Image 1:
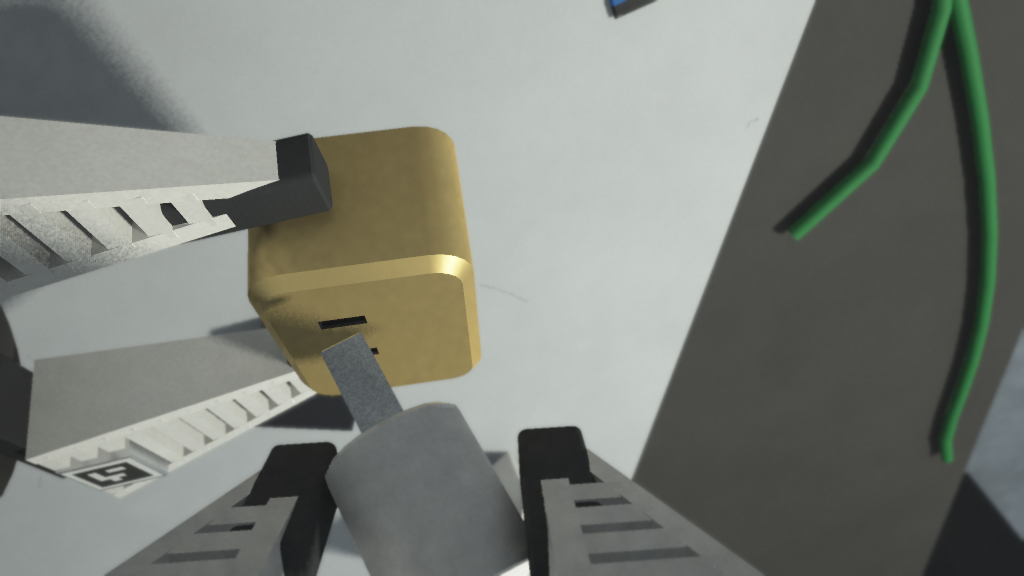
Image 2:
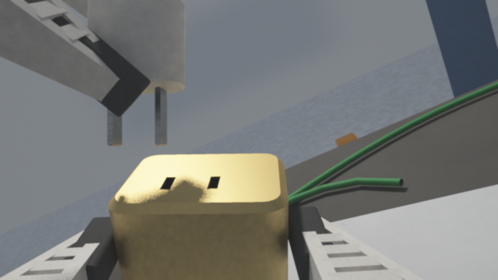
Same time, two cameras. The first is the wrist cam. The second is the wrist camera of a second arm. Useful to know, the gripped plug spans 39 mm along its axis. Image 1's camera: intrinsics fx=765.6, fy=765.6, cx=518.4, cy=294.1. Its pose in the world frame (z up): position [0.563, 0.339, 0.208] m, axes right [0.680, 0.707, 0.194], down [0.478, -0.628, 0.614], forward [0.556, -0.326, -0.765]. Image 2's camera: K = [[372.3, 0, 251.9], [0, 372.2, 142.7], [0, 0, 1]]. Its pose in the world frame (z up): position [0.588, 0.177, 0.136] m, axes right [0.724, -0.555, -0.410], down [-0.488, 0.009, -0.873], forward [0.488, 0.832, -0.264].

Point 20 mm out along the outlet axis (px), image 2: [184, 112]

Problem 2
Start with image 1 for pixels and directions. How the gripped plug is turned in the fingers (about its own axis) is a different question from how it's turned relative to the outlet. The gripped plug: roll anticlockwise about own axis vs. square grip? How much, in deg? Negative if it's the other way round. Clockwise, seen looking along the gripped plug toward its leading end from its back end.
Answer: 0
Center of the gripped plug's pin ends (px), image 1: [349, 359]
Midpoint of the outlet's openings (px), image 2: [190, 182]

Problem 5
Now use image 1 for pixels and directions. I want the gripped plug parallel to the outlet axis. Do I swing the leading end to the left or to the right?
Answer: Right
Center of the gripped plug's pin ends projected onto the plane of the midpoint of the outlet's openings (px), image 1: [345, 299]
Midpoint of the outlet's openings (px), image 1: [350, 338]
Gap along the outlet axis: 10.4 mm
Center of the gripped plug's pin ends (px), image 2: [137, 145]

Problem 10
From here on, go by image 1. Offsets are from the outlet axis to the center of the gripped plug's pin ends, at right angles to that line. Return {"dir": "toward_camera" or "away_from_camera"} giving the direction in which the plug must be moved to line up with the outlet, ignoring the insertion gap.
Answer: {"dir": "away_from_camera"}

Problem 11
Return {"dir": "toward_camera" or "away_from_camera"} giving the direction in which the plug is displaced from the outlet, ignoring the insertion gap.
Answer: {"dir": "toward_camera"}
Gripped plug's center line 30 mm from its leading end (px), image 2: [137, 35]
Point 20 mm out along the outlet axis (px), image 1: [356, 451]
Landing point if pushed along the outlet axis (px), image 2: [143, 180]

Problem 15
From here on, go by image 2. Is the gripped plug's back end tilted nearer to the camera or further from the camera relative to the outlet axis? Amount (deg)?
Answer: Further, 20°
